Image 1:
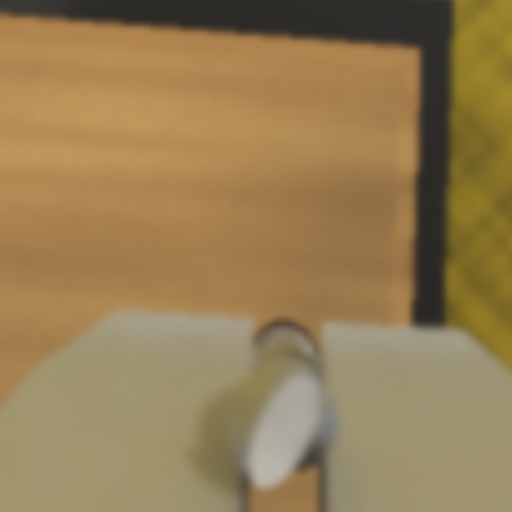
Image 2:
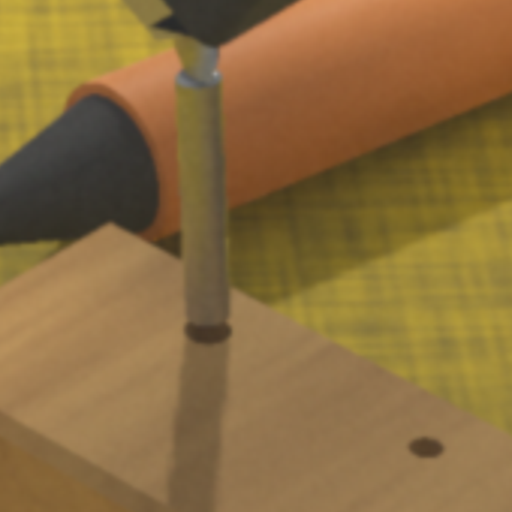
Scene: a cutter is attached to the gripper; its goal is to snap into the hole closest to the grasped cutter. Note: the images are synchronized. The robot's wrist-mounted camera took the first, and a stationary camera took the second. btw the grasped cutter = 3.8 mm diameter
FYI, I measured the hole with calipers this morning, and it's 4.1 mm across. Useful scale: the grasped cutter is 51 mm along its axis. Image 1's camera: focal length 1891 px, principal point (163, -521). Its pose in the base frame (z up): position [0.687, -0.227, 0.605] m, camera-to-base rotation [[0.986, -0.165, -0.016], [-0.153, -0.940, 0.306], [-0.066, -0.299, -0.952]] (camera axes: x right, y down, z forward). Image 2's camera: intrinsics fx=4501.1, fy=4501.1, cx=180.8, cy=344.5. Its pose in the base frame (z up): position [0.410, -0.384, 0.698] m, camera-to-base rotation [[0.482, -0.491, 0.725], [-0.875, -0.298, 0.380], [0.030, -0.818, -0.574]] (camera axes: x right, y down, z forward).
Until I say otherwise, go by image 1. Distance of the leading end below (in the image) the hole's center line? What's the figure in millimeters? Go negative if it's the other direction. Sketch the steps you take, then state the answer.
Leading end at (283, 361), hole at (283, 358)
Gap along the axis ≈ 1.3 mm
Pushed straight in, it lands at (283, 358)
Its miss has a component of 0.1 px toward the top of the picture
Scale that way ≈ 18.57 px/mm
Offset = 0.1 / 18.57 = 0.0 mm
Final answer: 0.0
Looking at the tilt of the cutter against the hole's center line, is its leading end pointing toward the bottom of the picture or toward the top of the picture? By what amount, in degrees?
5 deg down
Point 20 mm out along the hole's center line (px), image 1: (281, 416)
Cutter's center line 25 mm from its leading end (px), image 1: (283, 385)
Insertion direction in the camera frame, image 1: [0.07, 0.30, 0.95]
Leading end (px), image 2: (208, 317)
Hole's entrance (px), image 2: (207, 330)
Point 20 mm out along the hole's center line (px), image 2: (215, 127)
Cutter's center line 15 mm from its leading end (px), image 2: (201, 160)
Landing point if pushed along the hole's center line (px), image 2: (207, 330)
